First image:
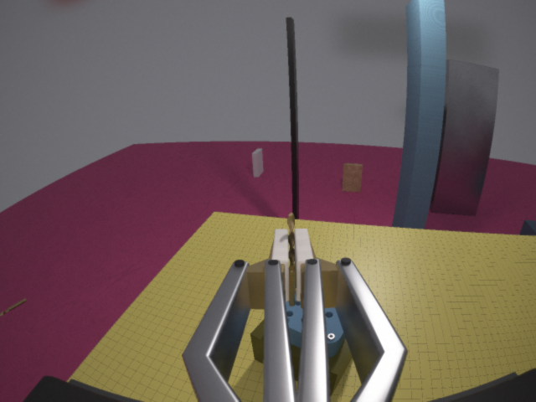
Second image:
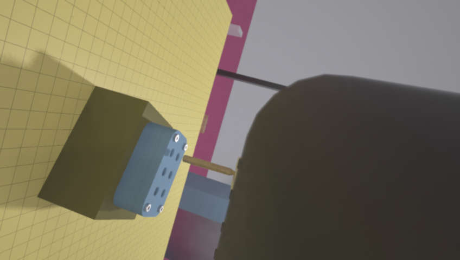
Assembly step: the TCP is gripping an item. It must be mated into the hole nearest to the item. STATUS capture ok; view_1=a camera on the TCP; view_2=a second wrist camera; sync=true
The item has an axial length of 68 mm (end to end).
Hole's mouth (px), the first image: (289, 313)
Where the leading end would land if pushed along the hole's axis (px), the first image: (292, 311)
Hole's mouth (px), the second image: (172, 152)
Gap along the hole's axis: 7.1 mm
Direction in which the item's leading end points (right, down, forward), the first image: [0.05, 0.92, 0.39]
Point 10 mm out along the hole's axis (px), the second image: (187, 157)
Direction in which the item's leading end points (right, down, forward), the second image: [-0.95, -0.26, 0.14]

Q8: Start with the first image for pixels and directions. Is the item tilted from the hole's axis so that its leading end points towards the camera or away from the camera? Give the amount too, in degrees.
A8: Towards, 3°
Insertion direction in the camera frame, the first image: [0.05, 0.90, 0.43]
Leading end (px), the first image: (292, 304)

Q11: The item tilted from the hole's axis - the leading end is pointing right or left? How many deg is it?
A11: 0°

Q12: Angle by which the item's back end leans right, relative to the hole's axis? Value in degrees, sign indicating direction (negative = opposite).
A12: 0

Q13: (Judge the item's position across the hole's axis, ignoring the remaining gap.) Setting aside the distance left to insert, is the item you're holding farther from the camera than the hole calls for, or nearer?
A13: Farther

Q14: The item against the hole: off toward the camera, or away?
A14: away
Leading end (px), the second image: (183, 158)
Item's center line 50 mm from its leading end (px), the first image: (291, 242)
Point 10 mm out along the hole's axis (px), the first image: (289, 303)
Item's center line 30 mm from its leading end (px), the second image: (229, 171)
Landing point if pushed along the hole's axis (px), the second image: (173, 154)
